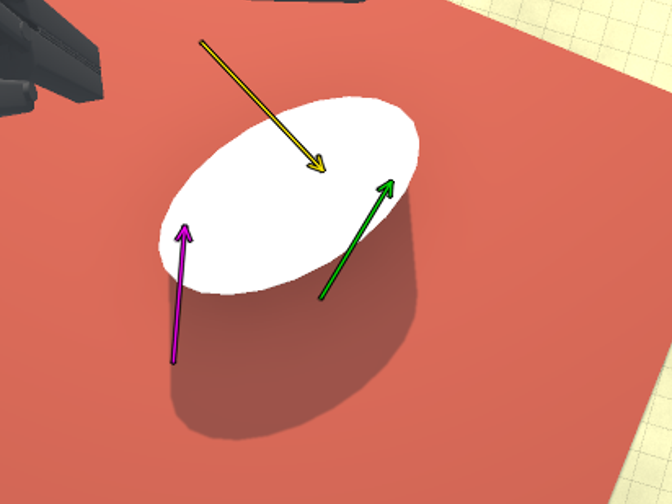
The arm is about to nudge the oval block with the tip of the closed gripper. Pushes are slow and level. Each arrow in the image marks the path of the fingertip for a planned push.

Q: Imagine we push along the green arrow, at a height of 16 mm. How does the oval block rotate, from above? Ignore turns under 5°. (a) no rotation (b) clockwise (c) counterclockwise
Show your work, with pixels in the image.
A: The push goes from [320, 298] to [391, 181].
In the image, it goes mostly up.
The center of mass is at [288, 199].
The push's line passes right of the center of mass.
Pushing up, right of the center of mass, turns it counterclockwise.
Answer: c
